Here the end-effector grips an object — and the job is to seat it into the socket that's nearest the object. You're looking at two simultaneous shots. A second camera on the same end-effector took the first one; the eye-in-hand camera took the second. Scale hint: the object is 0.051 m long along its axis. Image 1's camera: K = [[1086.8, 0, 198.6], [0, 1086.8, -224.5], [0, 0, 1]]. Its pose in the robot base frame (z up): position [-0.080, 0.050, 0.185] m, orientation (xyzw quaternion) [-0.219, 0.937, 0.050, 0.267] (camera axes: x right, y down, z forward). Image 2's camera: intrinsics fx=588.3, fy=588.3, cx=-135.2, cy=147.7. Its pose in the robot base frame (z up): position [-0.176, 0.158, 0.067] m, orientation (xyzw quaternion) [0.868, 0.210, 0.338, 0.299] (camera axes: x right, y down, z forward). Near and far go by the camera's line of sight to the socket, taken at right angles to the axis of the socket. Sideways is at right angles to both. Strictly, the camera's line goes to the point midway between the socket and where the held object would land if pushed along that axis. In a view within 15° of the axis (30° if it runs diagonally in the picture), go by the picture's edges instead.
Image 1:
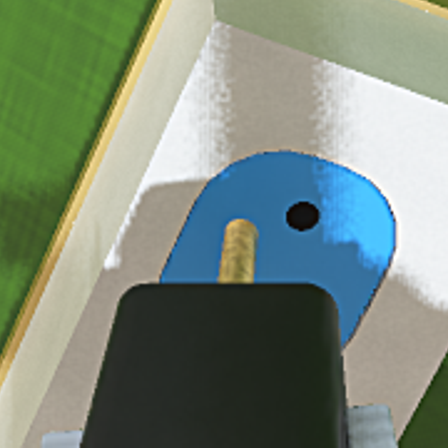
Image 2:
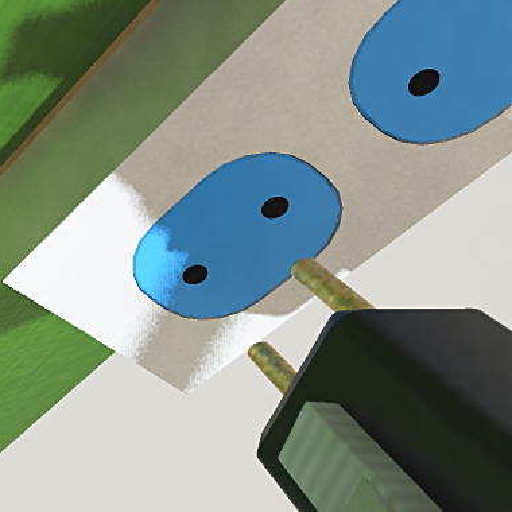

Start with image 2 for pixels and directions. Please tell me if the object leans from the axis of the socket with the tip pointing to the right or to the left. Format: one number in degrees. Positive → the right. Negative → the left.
-5

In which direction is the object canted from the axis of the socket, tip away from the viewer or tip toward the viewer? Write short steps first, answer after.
If it were straight, the object would be seen about 50° from end-on
It's seen about 57° from end-on
Its rear end leans 57 - 50 = 7° away from the viewer, so its tip points toward the viewer
Answer: toward

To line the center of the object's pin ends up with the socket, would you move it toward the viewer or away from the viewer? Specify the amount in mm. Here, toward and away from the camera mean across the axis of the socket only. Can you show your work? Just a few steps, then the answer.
Image 2: tip at (278, 308), socket at (233, 242)
Image 1: tip at (249, 293), socket at (276, 270)
Let g be the gap along the axis, d the offset away from image 2's camera, and s the offset to the right in image 2
s ≈ -1.9 mm
In image 2 it looks 12.8 mm out along the axis: 0.7 g + 0.72 d + 0.01 s = 12.8
In image 1 it looks 2.3 mm out along the axis: 0.63 g - 0.52 d + 0.58 s = 2.3
Solving: g = 11.1 mm, d = 7.0 mm
Answer: toward, 7.0 mm

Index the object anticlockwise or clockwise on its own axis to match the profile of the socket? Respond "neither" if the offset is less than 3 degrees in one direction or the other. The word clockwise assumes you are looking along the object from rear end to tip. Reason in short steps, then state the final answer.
Across its tip, its midline runs from (252, 356) to (306, 256)
Matched to the socket, that would run from (228, 351) to (331, 263)
So it's rolled about 29° anticlockwise
Answer: clockwise
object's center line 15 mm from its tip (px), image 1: (239, 382)
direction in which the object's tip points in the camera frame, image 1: [0.12, -0.25, 0.96]
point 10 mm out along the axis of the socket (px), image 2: (263, 275)
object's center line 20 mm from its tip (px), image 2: (377, 402)
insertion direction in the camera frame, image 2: [0.04, -0.43, 0.90]
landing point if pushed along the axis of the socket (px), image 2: (244, 269)
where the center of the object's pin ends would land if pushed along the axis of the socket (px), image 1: (242, 238)
